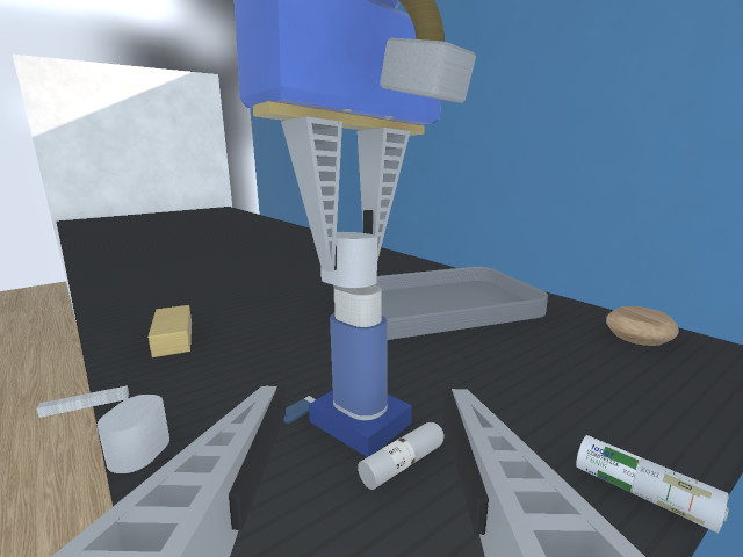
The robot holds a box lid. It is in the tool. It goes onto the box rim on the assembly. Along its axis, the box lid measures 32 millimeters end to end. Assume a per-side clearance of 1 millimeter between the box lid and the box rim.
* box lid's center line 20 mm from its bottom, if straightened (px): (348, 252)

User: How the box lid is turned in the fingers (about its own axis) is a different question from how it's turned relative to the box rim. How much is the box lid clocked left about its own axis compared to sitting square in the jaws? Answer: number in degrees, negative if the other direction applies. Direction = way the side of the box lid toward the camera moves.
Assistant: 0

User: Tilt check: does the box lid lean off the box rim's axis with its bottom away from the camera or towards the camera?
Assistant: towards

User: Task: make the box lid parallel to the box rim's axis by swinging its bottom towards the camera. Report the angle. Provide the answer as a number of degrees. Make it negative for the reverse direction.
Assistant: -4
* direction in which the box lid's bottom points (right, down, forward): [-0.01, 0.98, 0.22]
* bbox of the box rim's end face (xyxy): [334, 281, 381, 295]
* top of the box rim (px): (357, 287)

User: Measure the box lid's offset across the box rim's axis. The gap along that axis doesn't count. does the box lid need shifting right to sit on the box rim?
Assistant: yes

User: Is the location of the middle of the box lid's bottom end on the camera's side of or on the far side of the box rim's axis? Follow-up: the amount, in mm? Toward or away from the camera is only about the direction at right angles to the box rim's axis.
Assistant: Can't tell exactly from this view: somewhere between 3 mm to the far side and 14 mm to the far side. I'd look again from closer, or from another side.

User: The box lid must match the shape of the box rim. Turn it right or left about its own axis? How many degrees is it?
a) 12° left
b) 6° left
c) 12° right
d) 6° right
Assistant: d

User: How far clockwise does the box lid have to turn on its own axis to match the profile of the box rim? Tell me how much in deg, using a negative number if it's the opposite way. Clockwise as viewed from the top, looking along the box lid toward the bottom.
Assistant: -6
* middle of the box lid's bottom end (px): (348, 281)
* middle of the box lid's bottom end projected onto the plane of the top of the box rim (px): (349, 285)
